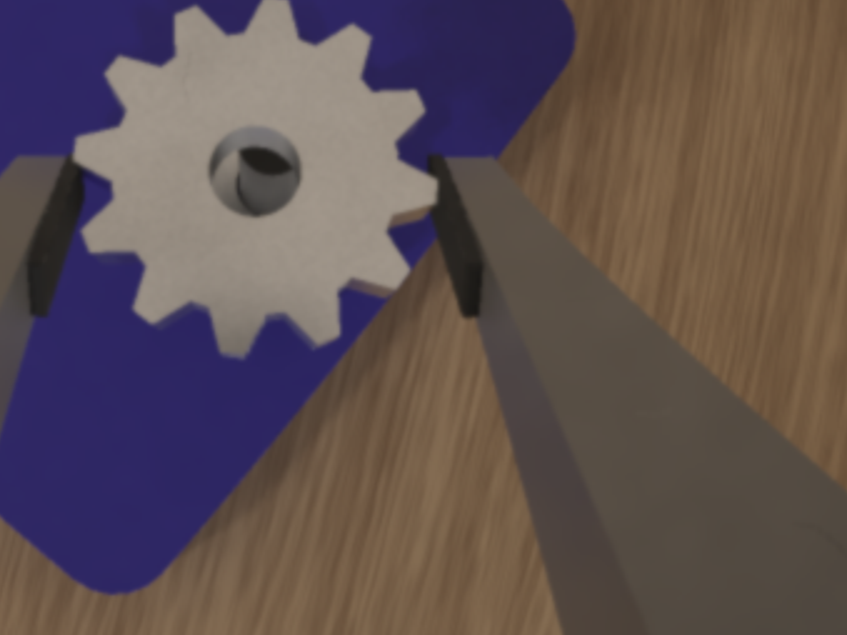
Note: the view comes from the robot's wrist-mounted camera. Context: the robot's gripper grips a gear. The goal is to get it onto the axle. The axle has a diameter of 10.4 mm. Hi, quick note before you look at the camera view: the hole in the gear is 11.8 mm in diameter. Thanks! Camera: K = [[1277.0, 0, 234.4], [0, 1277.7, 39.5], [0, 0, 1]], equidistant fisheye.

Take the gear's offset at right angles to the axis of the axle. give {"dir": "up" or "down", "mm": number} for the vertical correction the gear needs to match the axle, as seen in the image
{"dir": "up", "mm": 9.0}

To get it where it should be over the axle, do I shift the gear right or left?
right

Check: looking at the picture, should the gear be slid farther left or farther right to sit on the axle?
Farther right

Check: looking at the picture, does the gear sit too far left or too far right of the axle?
Too far left
